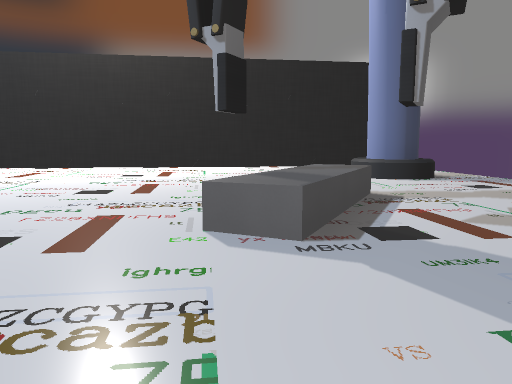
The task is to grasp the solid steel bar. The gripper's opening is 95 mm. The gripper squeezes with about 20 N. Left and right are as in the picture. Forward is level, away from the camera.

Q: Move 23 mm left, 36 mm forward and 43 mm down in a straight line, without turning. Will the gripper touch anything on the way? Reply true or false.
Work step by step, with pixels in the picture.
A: Path of the gripper's tip: [311, 108] to [267, 179]
Height above the table: 55 mm to 12 mm
After 50 mm, a finger hits the solid steel bar at [357, 170].
Answer: true
